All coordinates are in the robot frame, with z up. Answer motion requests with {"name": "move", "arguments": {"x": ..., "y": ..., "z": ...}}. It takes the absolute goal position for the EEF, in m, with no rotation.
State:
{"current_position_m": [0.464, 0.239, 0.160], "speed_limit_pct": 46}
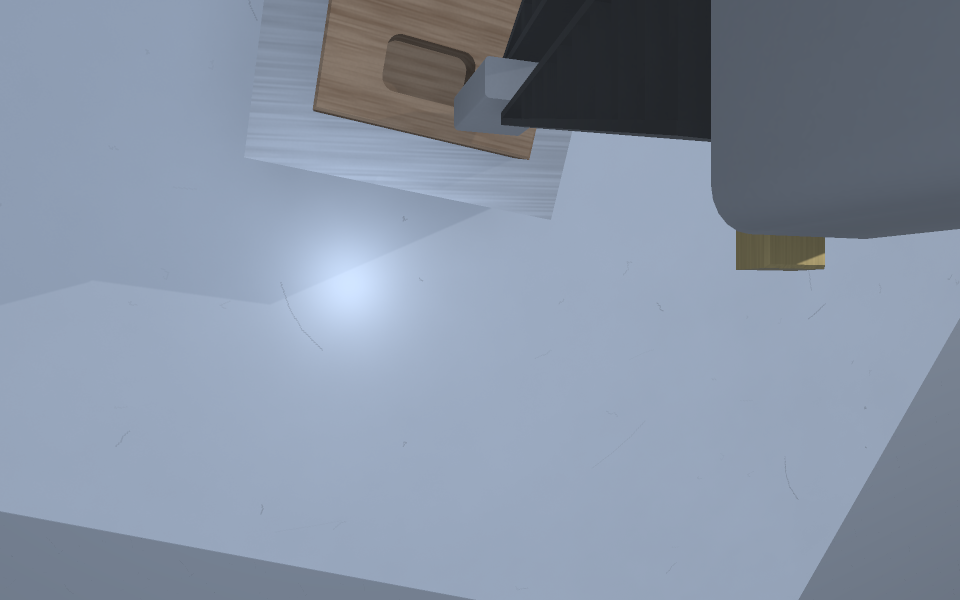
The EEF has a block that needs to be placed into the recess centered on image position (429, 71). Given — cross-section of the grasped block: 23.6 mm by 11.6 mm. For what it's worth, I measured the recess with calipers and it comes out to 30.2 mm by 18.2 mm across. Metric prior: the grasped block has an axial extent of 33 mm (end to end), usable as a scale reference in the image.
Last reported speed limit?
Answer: 46%
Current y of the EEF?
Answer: 0.239 m
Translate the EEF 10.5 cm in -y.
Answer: {"name": "move", "arguments": {"x": 0.464, "y": 0.134, "z": 0.160}}
